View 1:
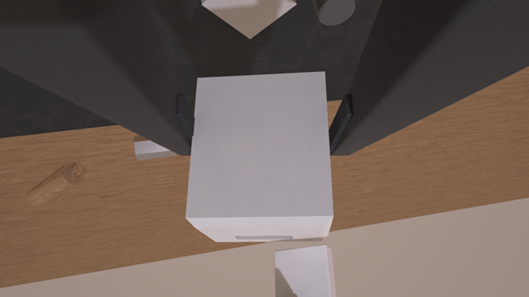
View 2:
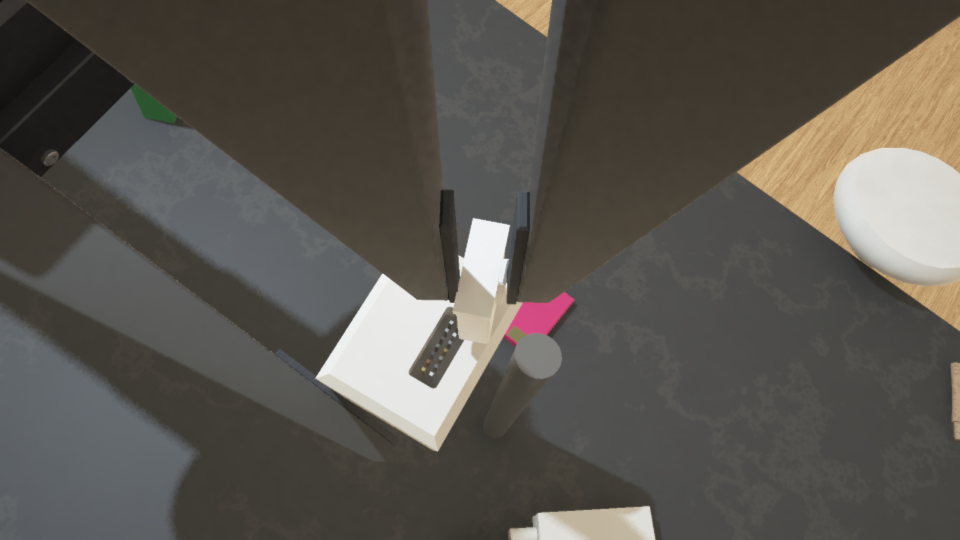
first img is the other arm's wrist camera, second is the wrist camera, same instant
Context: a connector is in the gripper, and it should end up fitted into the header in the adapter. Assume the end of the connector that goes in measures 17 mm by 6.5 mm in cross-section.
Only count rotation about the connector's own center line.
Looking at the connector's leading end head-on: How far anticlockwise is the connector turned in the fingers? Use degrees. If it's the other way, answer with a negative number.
+10.1
